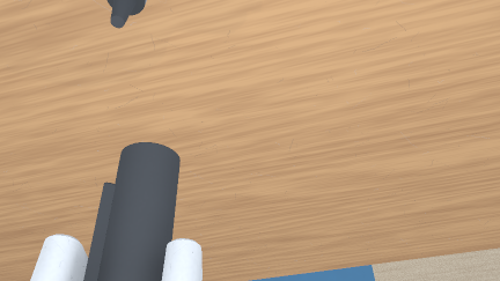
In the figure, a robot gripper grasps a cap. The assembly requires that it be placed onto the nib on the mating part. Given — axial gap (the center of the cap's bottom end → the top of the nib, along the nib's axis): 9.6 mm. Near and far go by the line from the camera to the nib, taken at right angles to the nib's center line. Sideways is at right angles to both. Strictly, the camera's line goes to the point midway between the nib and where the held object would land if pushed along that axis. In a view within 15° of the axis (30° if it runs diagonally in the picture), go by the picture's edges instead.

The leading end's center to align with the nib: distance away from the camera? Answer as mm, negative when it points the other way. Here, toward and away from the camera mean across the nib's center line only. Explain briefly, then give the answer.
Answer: Leading end at (151, 157), nib at (117, 22)
Gap along the axis ≈ 9.6 mm
Pushed straight on, it lands at (156, 129)
Its miss has a component of 91.4 px away from the camera
Scale that way ≈ 3.24 px/mm
Offset = 91.4 / 3.24 = 28.2 mm
Final answer: -28.2
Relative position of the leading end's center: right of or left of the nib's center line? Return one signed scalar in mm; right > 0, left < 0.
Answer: 13.7
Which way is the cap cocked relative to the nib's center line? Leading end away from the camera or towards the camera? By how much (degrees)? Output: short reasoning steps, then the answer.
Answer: If it were straight, the cap would be seen about 51° from end-on
It's seen about 60° from end-on
Its rear end leans 60 - 51 = 9° away from the camera, so its leading end points towards the camera
Final answer: 9° towards
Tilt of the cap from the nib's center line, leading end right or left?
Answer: Left
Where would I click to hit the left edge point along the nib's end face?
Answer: (110, 19)
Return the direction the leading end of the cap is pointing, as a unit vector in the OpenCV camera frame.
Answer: [0.00, -0.85, 0.52]
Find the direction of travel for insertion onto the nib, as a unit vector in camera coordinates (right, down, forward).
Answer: [-0.02, -0.77, 0.64]
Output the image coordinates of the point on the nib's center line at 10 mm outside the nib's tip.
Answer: (107, 51)
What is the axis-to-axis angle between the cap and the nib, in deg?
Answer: 9
